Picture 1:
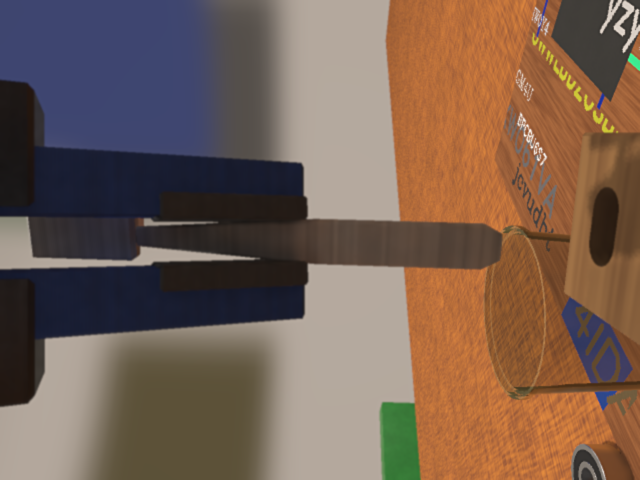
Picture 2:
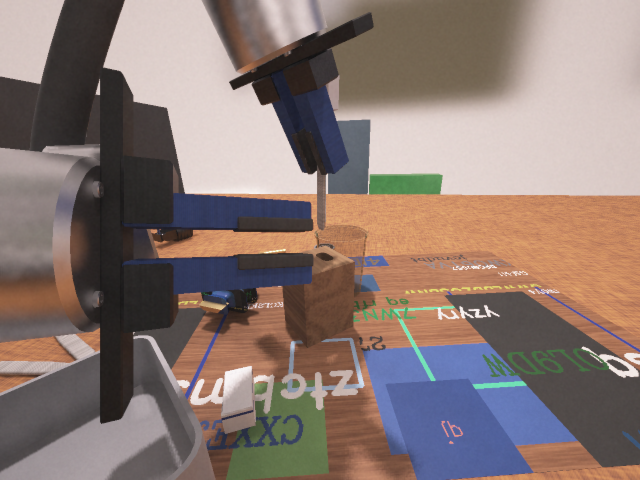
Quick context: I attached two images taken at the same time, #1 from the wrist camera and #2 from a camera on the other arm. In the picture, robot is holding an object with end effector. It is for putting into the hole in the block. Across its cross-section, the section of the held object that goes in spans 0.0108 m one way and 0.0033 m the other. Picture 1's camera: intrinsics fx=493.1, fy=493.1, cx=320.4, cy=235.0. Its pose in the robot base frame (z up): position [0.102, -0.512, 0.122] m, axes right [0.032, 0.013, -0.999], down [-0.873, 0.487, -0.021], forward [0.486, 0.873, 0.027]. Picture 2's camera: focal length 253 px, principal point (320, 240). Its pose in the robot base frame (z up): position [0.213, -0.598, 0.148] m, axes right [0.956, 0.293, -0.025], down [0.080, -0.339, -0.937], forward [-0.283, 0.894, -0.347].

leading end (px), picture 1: (500, 247)
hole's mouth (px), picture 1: (603, 227)
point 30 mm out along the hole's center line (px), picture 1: (466, 224)
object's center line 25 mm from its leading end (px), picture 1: (389, 243)
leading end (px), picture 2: (321, 229)
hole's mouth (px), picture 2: (324, 256)
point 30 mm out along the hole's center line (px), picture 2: (323, 221)
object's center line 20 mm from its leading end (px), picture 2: (321, 204)
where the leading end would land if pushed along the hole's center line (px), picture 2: (321, 254)
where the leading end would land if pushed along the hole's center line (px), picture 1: (598, 249)

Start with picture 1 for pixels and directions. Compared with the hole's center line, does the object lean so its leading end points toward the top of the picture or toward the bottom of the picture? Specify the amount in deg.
0°

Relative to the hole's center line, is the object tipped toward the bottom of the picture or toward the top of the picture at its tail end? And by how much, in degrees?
0°

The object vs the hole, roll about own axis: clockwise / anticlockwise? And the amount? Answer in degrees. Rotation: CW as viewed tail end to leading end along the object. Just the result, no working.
2° clockwise

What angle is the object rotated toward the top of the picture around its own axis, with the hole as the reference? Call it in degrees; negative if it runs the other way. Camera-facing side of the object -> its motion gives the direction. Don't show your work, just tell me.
-2

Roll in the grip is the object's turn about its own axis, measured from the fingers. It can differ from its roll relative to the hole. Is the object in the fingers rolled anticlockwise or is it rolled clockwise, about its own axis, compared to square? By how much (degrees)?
14° clockwise

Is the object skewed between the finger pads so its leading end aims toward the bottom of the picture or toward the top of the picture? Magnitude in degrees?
2° down

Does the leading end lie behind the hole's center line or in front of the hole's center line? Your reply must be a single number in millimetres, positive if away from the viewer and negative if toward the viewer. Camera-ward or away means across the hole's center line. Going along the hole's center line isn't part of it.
1.5

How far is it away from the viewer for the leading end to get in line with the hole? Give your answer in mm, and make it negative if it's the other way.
-1.5

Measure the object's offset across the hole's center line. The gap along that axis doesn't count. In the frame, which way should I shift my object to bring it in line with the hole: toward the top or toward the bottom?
top

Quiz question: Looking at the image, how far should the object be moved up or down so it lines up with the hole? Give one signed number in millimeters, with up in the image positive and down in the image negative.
+5.0 mm

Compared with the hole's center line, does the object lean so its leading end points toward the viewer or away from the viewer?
toward

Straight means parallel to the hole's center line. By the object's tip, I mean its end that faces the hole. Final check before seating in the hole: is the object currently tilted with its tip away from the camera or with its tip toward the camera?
It is tilted with its tip 2° toward the camera.
